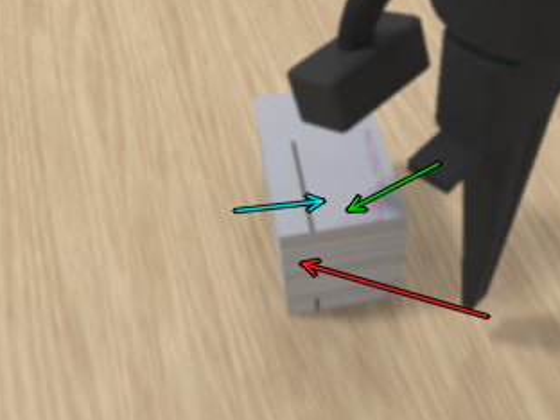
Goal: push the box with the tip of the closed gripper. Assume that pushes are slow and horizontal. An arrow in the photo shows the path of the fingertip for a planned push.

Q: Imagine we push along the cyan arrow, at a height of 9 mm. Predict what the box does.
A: It slides, and turns clockwise by about 30° (seen from above).
